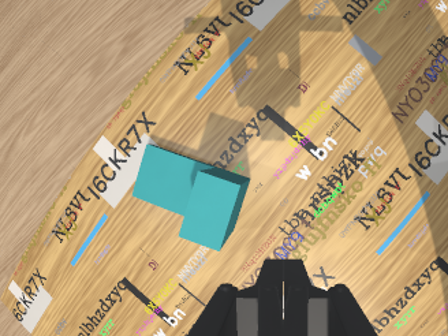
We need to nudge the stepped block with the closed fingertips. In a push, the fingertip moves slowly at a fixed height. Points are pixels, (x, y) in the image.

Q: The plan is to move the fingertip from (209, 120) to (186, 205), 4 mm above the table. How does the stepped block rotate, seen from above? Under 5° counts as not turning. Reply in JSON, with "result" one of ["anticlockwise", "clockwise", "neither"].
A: {"result": "anticlockwise"}
